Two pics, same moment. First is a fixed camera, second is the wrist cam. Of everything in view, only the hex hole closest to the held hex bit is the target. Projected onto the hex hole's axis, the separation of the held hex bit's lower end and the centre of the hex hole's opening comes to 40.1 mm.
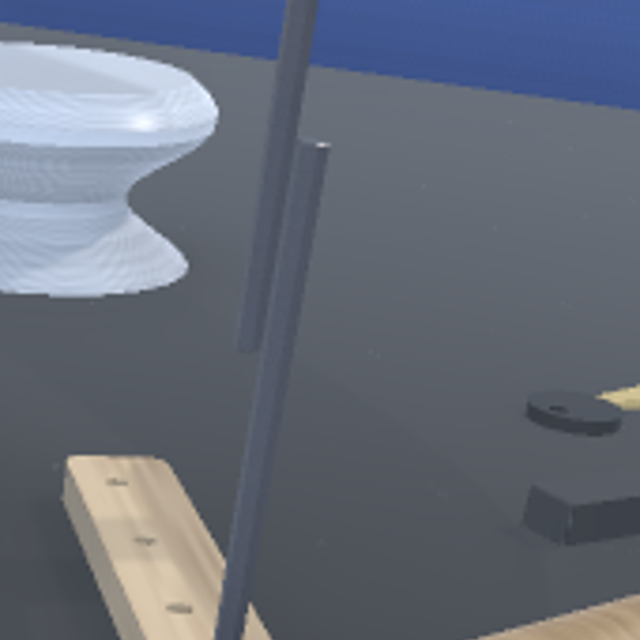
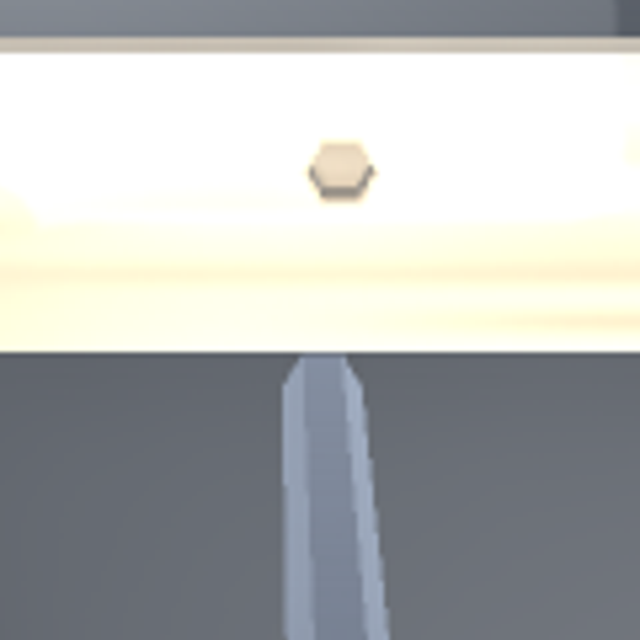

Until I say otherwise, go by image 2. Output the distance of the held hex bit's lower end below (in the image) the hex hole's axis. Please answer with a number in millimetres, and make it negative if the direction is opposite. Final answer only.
+4

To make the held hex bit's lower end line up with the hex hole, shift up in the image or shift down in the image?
Up

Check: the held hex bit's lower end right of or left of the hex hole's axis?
Left

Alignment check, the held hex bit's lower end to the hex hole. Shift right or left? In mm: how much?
Right, 2 mm

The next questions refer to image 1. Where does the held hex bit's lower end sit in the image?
(246, 349)

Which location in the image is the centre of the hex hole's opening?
(179, 607)

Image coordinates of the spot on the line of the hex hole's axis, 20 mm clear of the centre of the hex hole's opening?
(198, 482)

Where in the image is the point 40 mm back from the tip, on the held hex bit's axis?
(297, 31)

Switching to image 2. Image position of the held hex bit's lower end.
(321, 386)

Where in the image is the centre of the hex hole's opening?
(341, 172)

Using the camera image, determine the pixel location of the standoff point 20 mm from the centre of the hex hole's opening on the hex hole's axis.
(348, 238)

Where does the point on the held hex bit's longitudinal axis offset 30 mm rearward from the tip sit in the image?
(332, 561)

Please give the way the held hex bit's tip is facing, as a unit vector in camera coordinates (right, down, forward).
[0.00, -0.19, 0.98]

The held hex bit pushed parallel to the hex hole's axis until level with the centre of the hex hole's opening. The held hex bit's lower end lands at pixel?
(311, 227)

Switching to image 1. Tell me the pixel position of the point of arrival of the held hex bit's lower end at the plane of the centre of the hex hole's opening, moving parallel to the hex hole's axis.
(204, 612)
